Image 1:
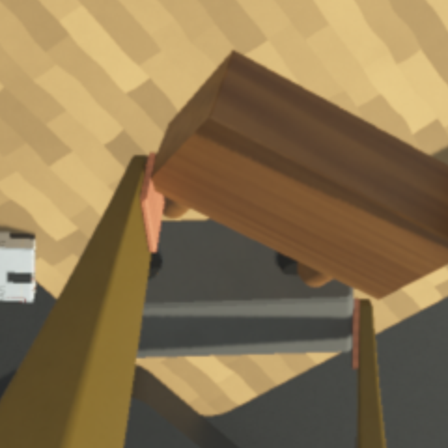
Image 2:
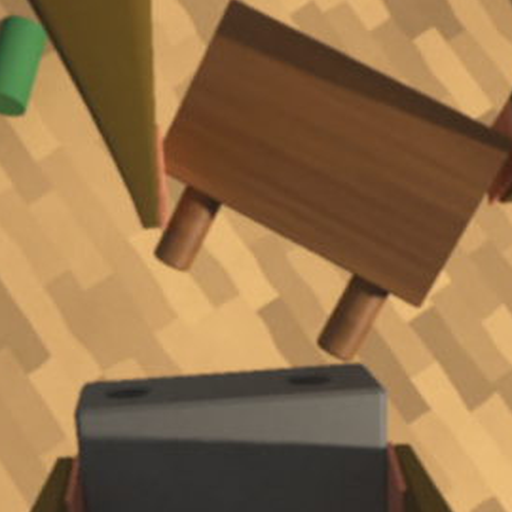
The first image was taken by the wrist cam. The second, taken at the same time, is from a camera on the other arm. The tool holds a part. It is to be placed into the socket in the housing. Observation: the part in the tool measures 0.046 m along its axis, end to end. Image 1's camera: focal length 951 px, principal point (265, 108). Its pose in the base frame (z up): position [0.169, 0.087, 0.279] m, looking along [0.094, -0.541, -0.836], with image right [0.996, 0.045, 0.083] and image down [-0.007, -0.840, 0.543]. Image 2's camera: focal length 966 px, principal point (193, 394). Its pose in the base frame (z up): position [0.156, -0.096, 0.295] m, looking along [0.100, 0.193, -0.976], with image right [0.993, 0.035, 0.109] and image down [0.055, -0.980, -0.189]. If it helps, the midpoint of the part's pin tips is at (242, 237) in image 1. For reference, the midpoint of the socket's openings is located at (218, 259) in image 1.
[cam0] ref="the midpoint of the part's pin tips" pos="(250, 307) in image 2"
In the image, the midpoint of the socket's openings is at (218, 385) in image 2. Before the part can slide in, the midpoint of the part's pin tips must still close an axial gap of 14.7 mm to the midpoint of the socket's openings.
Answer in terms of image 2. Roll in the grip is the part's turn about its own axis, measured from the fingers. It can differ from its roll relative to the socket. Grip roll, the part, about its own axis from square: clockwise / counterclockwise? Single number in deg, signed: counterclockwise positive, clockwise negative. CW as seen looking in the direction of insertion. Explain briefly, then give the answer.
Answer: Across its leading end, its midline runs from (153, 255) to (350, 362)
Square in the fingers, that would run from (148, 258) to (347, 355)
So it's rolled about 18° clockwise
Answer: -18
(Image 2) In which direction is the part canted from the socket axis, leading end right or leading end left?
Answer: Left
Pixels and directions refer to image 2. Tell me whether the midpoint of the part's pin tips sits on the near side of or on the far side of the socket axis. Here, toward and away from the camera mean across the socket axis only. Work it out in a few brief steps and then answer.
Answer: Image 2: leading end at (250, 307), socket at (218, 385)
Image 1: leading end at (242, 237), socket at (218, 259)
Let g be the gap along the axis, d the offset away from image 2's camera, and s the offset to the right in image 2
s ≈ 6.7 mm
In image 2 it looks 13.9 mm out along the axis: 0.97 g + 0.26 d = 13.9
In image 1 it looks 2.9 mm out along the axis: 0.38 g + 0.87 d - 0.31 s = 2.9
Solving: g = 14.5 mm, d = -0.6 mm
Answer: Near side
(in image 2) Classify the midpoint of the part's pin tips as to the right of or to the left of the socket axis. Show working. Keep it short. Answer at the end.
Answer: Leading end at (250, 307), socket at (218, 385)
Gap along the axis ≈ 14.7 mm
Pushed straight in, it lands at (254, 384)
Its miss has a component of 35.3 px right
Scale that way ≈ 5.27 px/mm
Offset = 35.3 / 5.27 = 6.7 mm
Answer: Right
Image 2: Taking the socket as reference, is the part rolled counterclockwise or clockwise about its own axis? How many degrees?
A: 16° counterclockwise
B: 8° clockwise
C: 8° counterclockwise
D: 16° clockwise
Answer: D
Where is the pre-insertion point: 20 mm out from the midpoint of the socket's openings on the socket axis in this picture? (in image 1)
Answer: (208, 223)
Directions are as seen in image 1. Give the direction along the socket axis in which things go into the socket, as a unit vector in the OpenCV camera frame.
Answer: [0.07, 0.51, 0.86]
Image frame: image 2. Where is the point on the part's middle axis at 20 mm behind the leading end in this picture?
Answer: (301, 210)
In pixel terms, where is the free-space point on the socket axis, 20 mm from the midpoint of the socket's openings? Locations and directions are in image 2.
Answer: (212, 280)
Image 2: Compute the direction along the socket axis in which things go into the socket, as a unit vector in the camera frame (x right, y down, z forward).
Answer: [0.07, 0.96, 0.27]
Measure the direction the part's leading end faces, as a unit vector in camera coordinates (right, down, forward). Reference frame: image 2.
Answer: [-0.45, 0.86, 0.25]
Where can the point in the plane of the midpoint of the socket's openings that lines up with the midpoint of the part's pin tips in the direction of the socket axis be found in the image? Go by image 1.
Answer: (247, 263)
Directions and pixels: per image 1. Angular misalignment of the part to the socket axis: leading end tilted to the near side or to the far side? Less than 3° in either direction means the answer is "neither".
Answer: Far side
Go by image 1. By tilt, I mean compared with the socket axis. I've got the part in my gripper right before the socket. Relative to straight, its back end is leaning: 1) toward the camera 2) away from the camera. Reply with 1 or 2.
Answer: 1
